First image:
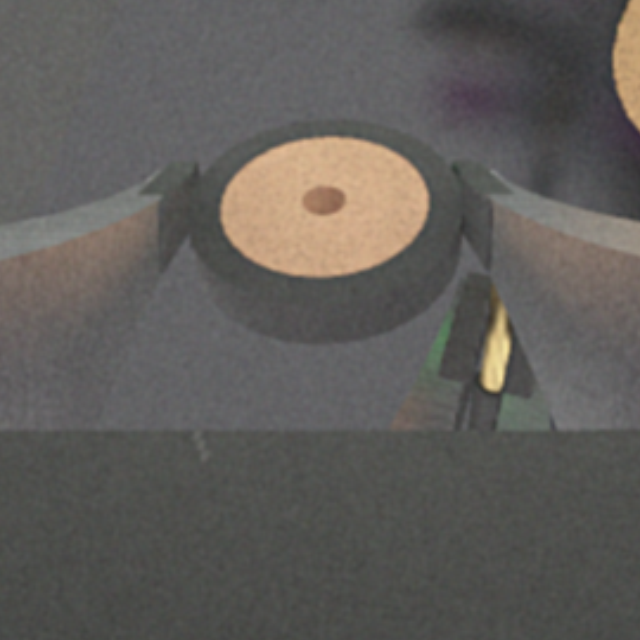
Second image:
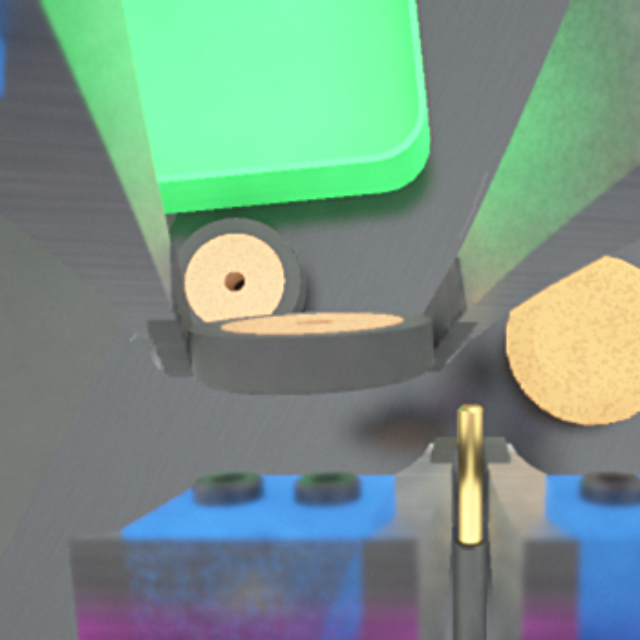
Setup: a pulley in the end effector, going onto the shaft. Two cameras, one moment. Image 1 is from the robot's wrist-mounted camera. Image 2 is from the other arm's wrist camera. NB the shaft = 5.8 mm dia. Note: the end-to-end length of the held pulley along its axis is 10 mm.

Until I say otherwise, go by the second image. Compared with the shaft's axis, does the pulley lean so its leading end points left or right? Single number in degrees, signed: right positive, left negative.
1
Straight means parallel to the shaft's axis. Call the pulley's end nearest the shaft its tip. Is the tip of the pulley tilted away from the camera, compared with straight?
Yes
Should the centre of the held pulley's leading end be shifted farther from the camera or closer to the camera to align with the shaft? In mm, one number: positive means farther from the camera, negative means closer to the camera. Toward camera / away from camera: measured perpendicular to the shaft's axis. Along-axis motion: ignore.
10.4
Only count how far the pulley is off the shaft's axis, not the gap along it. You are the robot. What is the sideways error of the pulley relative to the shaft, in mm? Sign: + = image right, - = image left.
-33.4 mm
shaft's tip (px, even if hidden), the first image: [510, 268]
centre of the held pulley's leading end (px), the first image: [327, 241]
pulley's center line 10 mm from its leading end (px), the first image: [324, 200]
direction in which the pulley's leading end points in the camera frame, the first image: [0.06, 0.79, 0.62]
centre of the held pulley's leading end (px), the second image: [318, 370]
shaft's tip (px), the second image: [470, 406]
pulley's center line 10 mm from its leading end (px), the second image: [315, 323]
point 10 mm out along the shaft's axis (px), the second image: [470, 364]
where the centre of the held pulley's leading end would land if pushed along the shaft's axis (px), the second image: [321, 418]
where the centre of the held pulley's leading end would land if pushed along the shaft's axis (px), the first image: [329, 282]
